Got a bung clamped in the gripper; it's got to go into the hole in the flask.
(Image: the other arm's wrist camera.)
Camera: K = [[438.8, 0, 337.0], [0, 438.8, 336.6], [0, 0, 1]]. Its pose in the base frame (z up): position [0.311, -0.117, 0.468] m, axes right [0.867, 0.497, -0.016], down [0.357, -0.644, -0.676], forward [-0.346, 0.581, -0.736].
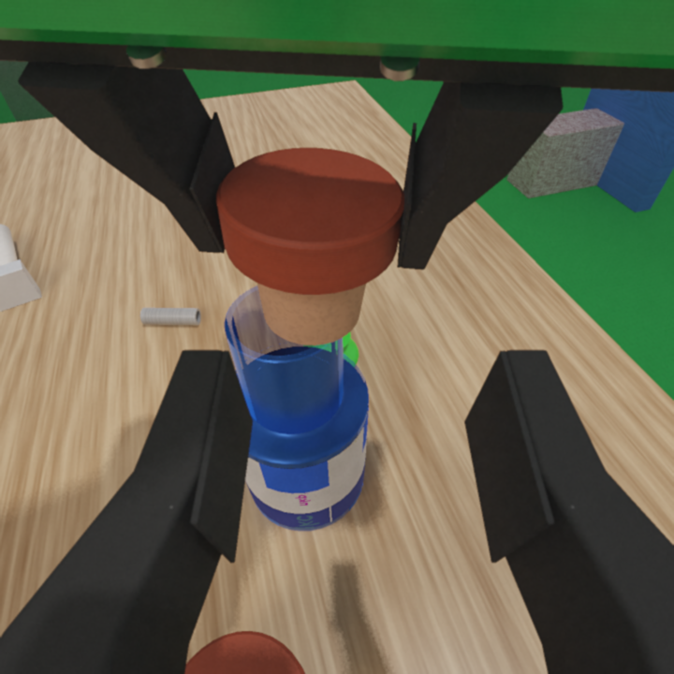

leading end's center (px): (312, 309)
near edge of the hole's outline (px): (286, 355)
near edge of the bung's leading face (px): (317, 345)
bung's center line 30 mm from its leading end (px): (312, 218)
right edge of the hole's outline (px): (334, 310)
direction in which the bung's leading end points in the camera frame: [-0.04, 0.67, 0.74]
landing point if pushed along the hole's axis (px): (312, 318)
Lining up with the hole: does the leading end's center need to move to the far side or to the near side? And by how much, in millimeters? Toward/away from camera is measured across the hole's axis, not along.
far side, 2.0 mm
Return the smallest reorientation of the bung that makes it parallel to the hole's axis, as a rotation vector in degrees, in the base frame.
[1, -3, 0]
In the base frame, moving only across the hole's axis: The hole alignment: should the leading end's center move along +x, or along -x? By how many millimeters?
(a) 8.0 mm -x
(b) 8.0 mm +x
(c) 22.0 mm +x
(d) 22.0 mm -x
a
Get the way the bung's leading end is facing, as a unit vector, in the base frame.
[-0.06, -0.02, -1.00]
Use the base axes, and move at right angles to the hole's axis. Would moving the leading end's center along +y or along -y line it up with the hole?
-y
